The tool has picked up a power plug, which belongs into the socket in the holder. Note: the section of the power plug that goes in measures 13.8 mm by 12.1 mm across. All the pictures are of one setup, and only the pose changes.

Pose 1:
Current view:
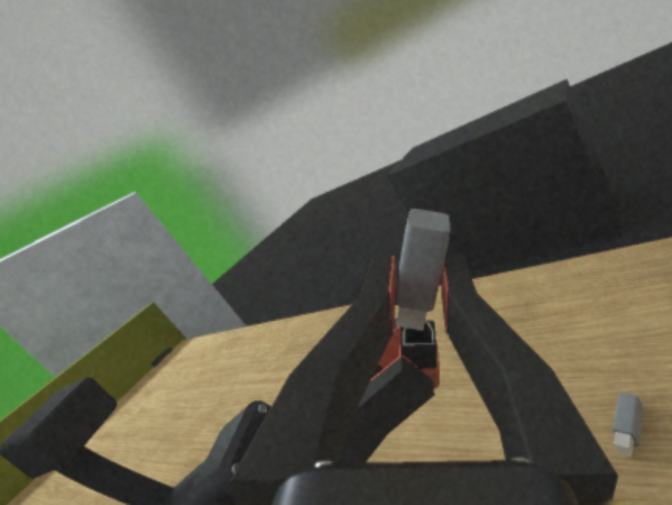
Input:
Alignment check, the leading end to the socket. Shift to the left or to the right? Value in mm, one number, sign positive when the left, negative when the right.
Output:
-3.3
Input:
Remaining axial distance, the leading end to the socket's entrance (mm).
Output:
9.7 mm

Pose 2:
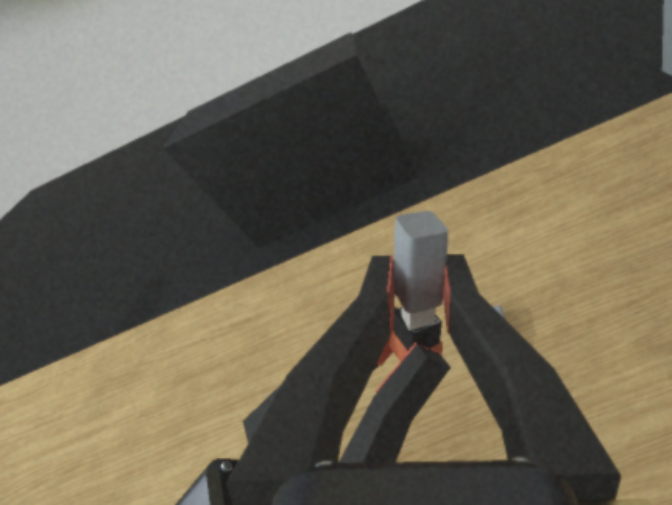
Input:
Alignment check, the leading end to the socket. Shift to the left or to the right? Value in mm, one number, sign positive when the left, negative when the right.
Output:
-0.8
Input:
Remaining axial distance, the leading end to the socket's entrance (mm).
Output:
1.3 mm

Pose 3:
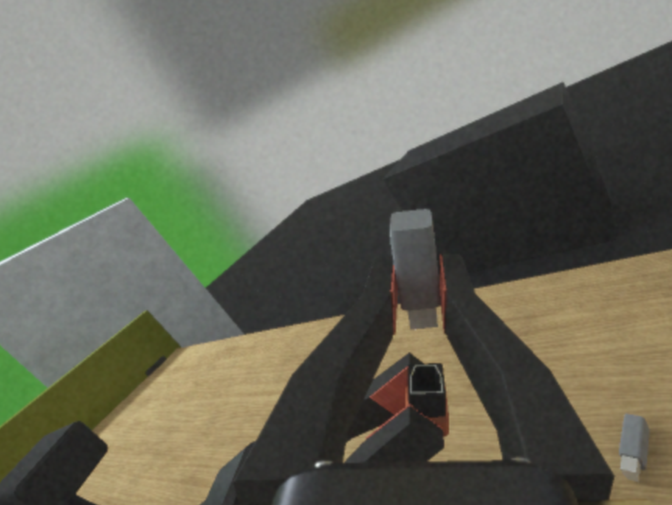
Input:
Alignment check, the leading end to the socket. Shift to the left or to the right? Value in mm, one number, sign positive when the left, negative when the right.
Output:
-0.5
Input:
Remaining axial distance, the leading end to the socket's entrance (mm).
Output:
22.5 mm

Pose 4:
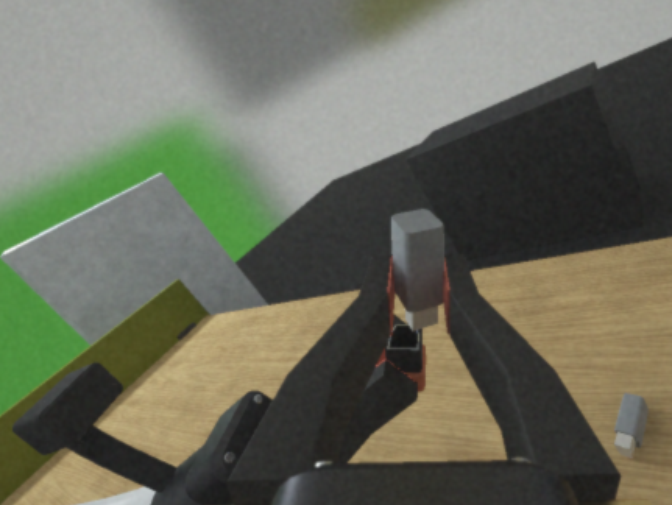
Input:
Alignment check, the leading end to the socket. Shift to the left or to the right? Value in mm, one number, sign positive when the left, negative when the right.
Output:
+7.2
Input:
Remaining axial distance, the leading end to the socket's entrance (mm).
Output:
10.4 mm
